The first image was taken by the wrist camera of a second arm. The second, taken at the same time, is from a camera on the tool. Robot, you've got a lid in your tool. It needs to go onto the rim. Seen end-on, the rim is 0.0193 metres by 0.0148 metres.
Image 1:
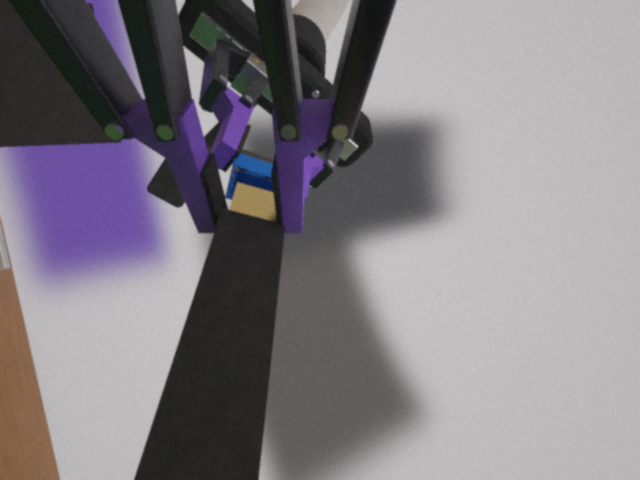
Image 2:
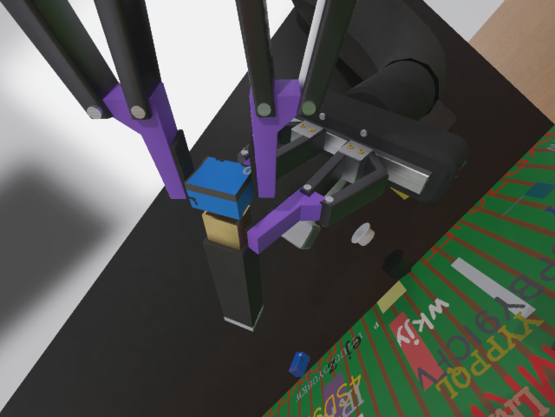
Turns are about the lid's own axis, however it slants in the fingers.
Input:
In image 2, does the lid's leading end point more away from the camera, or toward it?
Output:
Away
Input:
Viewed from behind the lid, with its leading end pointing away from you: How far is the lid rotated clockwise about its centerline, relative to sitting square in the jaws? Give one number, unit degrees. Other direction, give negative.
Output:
20
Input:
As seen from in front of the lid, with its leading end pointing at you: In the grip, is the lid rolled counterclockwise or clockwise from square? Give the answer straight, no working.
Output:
Counterclockwise
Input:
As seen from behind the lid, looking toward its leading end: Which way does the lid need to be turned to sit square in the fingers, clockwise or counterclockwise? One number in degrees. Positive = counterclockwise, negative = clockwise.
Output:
20
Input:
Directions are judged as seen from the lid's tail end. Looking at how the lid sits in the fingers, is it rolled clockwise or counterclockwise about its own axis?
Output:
Clockwise
